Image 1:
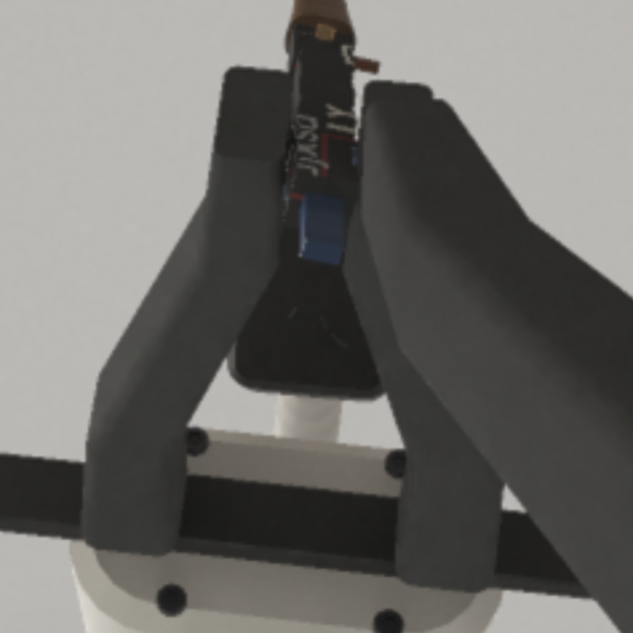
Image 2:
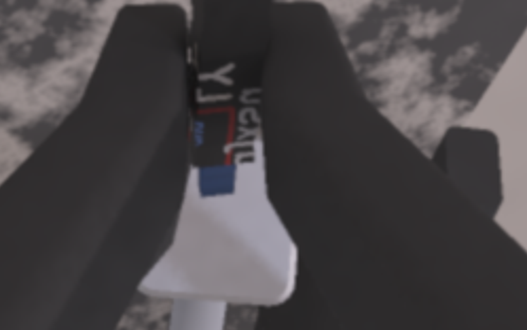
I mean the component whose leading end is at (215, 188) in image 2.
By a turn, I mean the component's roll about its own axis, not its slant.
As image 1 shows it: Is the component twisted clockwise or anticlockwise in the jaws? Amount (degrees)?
clockwise, 8 degrees
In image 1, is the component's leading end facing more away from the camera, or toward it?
toward
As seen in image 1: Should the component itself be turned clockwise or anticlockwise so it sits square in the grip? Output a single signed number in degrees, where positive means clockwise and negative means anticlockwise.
-8
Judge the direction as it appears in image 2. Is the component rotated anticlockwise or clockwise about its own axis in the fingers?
anticlockwise
